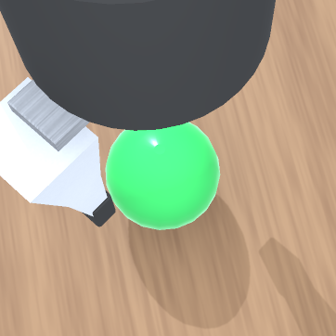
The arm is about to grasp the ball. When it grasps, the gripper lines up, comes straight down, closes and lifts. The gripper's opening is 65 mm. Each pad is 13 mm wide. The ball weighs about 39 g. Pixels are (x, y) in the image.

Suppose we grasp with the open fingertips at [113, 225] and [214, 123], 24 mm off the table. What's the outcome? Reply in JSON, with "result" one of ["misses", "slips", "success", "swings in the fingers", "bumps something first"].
{"result": "success"}
